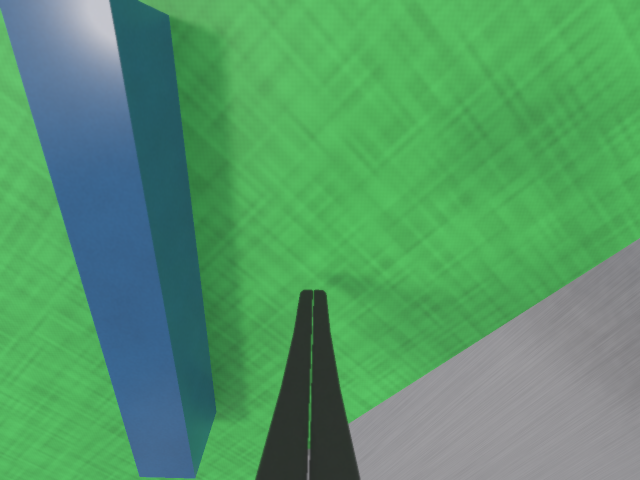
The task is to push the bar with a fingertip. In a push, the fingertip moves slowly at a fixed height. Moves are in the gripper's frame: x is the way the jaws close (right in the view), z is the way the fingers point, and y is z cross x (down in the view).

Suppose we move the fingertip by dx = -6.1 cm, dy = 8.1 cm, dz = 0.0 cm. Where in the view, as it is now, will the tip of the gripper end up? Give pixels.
(155, 460)

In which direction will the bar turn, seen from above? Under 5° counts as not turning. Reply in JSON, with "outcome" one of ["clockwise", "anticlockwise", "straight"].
{"outcome": "clockwise"}
